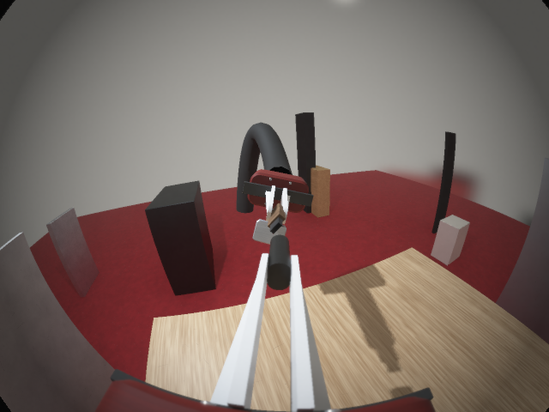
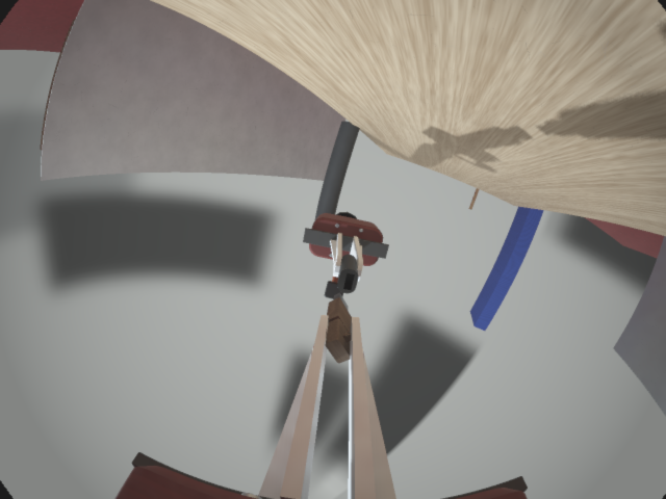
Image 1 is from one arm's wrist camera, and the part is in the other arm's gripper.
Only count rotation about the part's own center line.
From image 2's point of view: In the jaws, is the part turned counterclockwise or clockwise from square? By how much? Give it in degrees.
counterclockwise, 31°
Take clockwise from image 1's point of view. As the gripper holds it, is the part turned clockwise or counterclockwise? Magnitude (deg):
clockwise, 31°
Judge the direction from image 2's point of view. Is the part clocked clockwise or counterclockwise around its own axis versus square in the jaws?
counterclockwise
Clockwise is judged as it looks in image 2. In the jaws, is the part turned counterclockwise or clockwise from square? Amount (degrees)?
counterclockwise, 31°
